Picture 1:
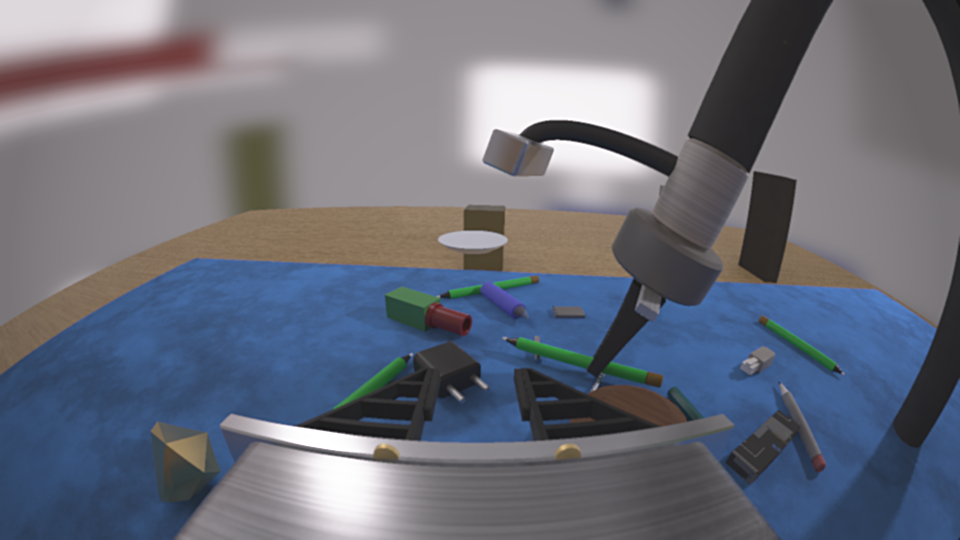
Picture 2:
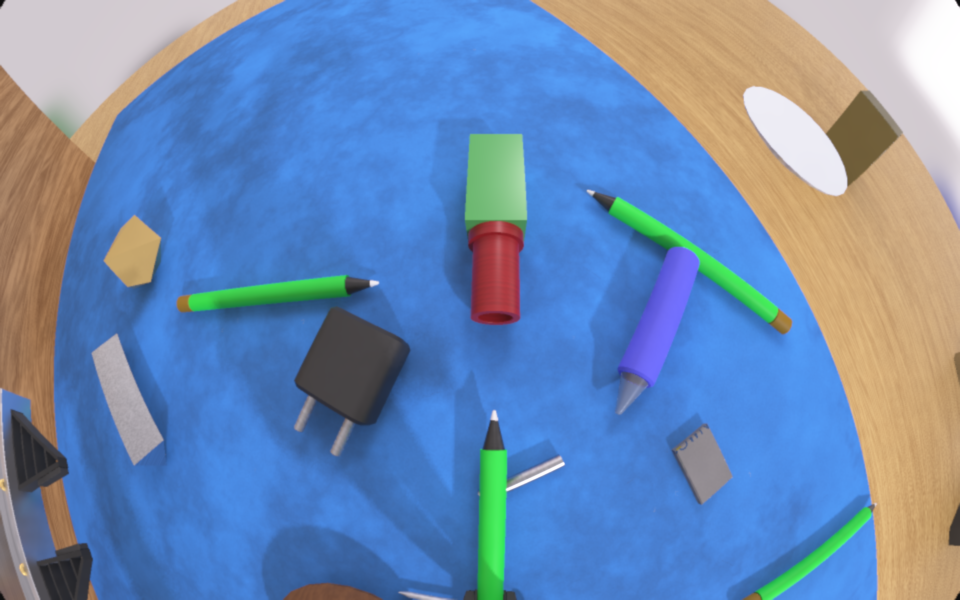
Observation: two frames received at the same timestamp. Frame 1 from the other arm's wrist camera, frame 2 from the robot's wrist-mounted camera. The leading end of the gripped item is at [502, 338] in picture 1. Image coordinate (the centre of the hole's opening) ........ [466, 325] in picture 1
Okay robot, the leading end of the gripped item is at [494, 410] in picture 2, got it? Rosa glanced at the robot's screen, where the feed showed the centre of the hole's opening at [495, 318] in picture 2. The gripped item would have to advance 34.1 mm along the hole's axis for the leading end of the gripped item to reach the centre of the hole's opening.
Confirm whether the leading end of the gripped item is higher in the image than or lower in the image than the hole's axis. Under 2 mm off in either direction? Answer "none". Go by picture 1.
none
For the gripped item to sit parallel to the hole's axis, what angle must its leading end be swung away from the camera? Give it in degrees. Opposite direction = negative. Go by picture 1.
0
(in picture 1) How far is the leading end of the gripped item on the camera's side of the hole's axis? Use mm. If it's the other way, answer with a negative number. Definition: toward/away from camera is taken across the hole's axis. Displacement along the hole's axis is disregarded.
-1
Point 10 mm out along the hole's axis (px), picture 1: [476, 328]
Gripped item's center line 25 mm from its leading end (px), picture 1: [531, 346]
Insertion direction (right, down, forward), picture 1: [-0.85, -0.19, 0.49]
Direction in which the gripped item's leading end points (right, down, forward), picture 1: [-0.86, -0.19, 0.48]
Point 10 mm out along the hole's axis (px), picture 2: [495, 344]
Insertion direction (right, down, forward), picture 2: [0.02, -0.94, 0.33]
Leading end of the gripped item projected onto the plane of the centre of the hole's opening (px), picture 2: [495, 319]
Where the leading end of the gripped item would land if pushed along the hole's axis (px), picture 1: [466, 326]
